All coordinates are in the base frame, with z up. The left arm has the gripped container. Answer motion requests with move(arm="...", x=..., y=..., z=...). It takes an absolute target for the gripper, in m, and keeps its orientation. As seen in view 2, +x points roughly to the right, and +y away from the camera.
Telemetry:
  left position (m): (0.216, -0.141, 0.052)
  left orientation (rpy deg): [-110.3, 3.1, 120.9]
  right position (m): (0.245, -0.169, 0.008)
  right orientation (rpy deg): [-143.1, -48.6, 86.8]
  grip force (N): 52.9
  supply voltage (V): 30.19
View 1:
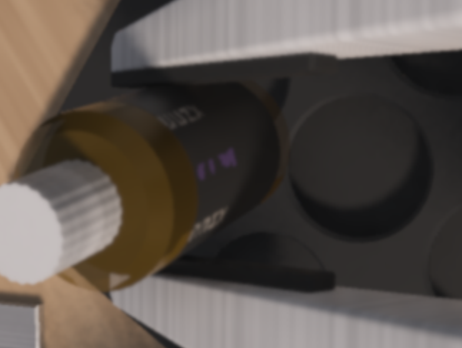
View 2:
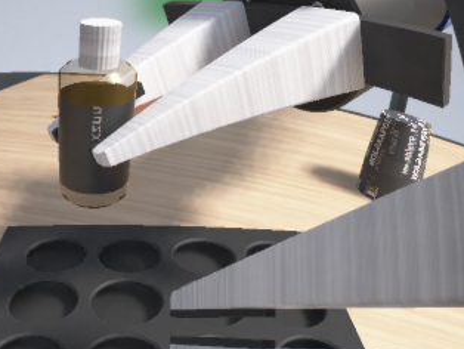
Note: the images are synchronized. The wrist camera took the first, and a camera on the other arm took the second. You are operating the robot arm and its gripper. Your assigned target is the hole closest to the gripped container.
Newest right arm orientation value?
[-143.1, -48.6, 86.8]
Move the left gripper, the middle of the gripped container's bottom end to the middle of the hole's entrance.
move(arm="left", x=0.226, y=-0.142, z=0.010)
